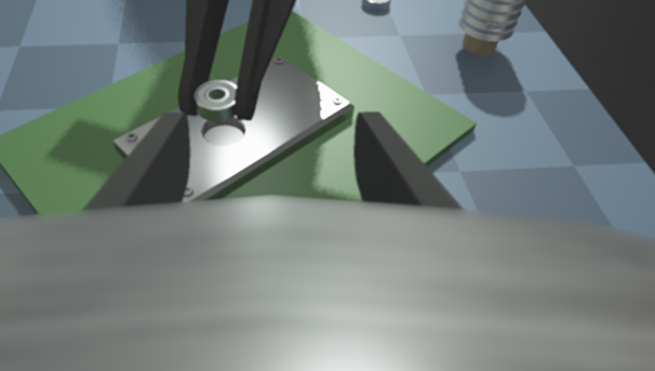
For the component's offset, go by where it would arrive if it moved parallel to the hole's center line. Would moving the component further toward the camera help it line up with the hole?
No

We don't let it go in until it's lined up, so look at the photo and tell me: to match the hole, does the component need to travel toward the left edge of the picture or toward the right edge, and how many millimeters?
Toward the right edge, 1.7 mm
